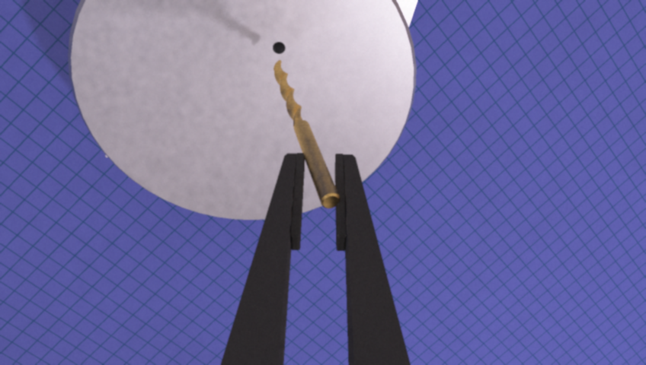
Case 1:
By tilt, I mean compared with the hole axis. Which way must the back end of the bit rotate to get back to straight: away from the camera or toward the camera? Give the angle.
Away from the camera, 2°
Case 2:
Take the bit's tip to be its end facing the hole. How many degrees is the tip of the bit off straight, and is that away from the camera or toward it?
2°, away from the camera
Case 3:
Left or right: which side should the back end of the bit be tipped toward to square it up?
Left
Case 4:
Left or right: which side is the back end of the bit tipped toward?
Right
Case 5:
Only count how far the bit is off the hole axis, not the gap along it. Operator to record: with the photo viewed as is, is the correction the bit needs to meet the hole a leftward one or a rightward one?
Rightward
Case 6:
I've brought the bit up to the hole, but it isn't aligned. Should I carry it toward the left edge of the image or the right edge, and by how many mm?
The right edge, 1 mm
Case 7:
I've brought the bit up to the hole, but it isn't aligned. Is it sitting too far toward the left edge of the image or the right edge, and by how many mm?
The left edge, 1 mm
